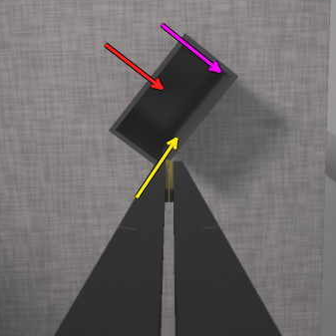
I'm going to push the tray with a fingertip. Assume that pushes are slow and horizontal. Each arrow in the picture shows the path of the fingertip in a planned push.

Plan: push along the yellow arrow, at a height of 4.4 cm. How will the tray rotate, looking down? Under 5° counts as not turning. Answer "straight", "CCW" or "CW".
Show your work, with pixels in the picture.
The push goes from (137, 196) to (176, 138).
In the picture, it goes mostly up.
The center of mass is at (173, 97).
The push's line passes right of the center of mass.
Pushing up, right of the center of mass, turns it counterclockwise.
Answer: CCW
